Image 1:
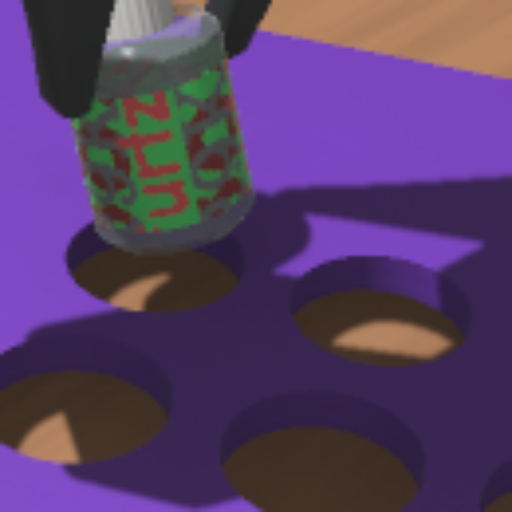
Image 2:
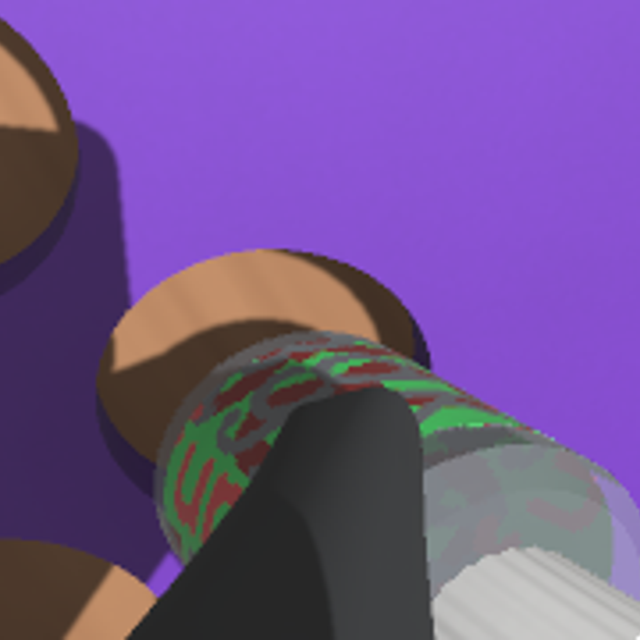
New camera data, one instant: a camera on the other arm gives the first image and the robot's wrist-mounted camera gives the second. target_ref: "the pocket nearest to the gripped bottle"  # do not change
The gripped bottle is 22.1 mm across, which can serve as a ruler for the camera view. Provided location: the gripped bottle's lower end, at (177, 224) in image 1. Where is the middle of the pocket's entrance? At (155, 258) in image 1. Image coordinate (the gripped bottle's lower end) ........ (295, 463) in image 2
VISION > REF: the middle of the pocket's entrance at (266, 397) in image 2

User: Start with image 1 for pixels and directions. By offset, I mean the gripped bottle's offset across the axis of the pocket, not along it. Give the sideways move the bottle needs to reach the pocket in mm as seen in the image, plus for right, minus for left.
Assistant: -3 mm

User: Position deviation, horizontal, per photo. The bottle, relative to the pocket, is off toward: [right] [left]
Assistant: Right

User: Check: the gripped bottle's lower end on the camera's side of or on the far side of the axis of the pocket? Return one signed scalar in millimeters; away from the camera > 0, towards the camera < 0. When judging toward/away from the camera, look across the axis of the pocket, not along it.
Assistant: 3

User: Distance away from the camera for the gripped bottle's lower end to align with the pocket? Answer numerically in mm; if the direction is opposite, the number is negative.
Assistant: -3

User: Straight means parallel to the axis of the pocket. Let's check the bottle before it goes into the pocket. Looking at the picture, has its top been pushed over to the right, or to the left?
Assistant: Left

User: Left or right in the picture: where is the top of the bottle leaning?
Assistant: Left

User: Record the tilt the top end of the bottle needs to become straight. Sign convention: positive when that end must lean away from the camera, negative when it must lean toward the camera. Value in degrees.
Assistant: -9°

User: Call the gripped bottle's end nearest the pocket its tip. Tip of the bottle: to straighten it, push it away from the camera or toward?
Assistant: Away

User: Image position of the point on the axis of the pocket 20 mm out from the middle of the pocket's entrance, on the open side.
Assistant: (161, 134)

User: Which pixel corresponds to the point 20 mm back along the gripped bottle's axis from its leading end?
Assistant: (148, 90)

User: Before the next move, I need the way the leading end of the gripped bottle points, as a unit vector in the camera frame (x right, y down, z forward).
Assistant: [0.19, 0.89, 0.42]

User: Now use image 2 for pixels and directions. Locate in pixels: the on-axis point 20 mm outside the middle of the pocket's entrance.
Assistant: (314, 549)

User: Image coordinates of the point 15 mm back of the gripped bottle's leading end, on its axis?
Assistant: (387, 541)

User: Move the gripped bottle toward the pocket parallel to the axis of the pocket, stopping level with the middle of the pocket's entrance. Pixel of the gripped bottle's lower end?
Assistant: (286, 435)

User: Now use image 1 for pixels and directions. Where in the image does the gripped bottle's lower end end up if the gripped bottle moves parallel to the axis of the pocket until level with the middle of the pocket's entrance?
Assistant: (176, 248)

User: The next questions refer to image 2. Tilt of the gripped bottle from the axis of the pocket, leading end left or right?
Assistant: left

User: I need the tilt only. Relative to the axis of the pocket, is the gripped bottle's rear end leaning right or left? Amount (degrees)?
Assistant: 15° right
